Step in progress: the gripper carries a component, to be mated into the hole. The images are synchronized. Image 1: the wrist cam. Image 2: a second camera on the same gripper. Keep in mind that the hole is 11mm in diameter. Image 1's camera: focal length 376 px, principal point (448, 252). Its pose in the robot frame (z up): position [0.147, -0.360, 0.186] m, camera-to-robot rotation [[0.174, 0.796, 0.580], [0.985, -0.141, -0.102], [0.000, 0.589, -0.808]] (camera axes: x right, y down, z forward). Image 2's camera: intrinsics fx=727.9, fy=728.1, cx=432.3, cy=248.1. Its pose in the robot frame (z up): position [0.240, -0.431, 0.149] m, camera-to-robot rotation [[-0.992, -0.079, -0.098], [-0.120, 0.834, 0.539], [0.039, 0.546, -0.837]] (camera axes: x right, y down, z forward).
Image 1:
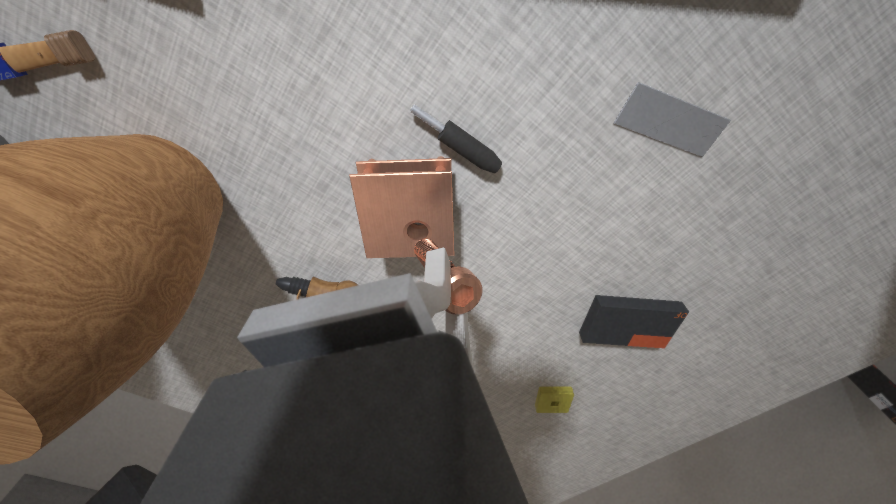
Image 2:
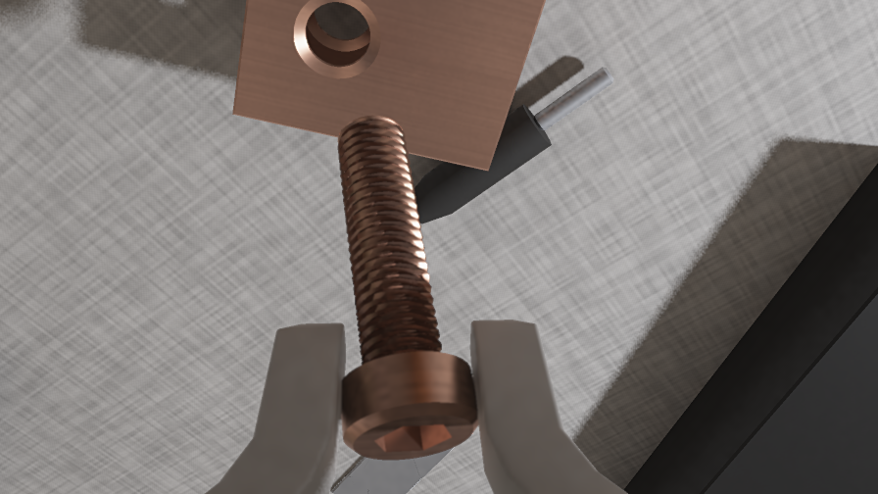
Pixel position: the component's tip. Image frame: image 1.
(424, 248)
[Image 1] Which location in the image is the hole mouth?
(417, 232)
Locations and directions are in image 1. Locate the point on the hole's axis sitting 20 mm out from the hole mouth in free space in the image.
(414, 256)
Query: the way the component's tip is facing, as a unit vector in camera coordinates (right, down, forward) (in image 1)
[-0.34, -0.36, 0.87]
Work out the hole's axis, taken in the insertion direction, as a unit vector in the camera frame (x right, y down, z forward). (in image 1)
[0.00, -0.59, 0.81]
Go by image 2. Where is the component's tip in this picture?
(370, 137)
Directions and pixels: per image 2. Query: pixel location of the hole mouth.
(337, 36)
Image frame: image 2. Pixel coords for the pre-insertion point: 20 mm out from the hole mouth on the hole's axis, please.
(327, 78)
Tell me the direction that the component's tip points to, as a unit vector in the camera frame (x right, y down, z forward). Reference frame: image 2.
[-0.15, -0.82, 0.55]
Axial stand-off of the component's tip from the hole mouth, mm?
24.8 mm
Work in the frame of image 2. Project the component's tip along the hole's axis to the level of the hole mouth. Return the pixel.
(375, 77)
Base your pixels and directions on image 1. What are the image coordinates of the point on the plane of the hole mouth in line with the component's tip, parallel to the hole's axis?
(427, 219)
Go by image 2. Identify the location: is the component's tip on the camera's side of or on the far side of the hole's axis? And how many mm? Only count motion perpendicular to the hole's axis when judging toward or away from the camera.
5.8 mm to the far side
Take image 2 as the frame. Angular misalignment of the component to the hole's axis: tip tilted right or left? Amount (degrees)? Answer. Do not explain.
11° left
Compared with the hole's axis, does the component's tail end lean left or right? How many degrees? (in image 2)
11° right
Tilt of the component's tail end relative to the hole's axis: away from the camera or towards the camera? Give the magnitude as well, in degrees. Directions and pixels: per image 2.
21° away
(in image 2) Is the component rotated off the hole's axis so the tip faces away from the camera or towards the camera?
Towards
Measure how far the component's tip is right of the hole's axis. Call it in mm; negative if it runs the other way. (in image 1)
4.1
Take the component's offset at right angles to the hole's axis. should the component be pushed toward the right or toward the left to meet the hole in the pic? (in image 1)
toward the left
